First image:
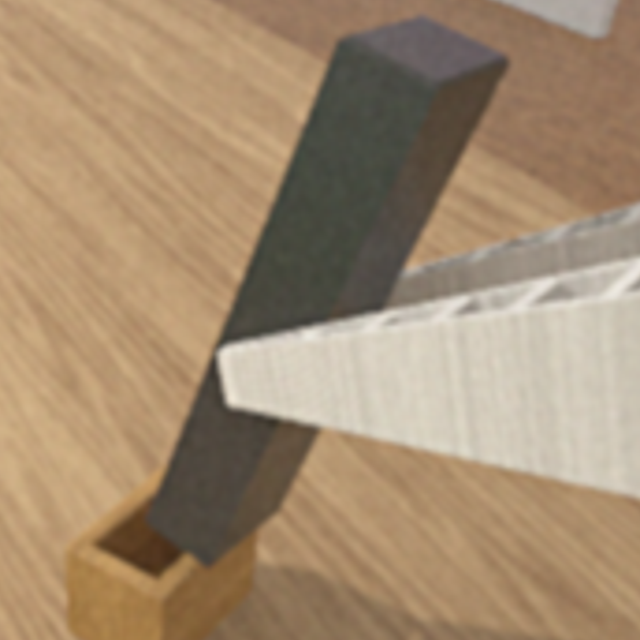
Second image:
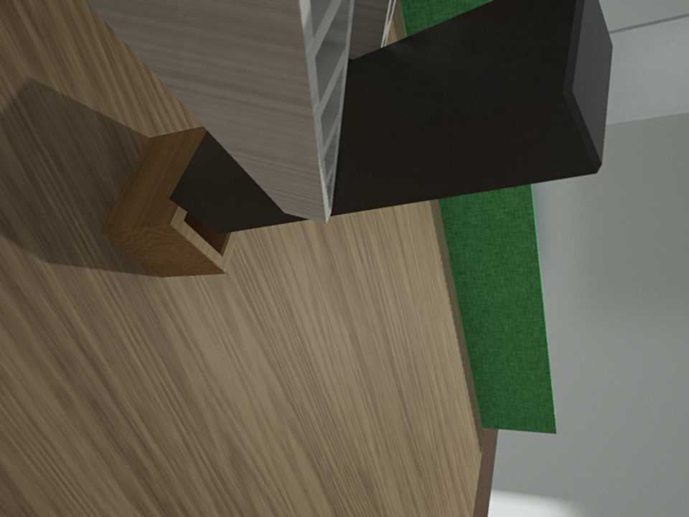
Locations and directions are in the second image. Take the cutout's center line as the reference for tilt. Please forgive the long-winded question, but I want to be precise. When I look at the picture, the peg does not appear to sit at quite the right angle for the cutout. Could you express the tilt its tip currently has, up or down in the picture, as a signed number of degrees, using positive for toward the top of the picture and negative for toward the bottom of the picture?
-4°
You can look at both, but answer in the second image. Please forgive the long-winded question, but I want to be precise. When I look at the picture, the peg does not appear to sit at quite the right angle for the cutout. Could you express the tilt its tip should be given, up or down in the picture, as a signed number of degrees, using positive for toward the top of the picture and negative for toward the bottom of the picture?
+4°
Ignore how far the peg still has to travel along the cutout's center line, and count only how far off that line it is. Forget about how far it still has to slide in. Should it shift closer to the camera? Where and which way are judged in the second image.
No
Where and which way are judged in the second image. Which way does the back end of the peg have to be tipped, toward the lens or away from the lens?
Away from the lens
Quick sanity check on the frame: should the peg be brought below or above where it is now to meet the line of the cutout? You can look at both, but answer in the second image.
Below
